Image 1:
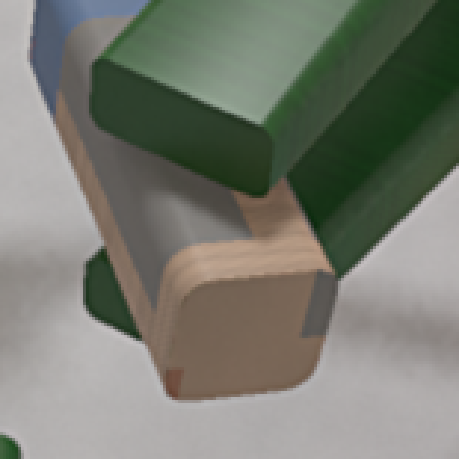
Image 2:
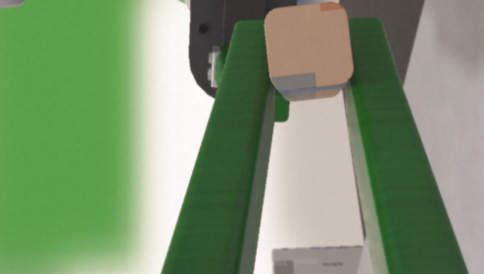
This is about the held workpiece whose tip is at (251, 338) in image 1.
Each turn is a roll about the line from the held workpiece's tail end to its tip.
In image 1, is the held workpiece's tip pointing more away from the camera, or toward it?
Toward
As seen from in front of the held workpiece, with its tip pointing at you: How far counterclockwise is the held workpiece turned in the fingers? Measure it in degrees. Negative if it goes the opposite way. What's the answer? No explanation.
-5
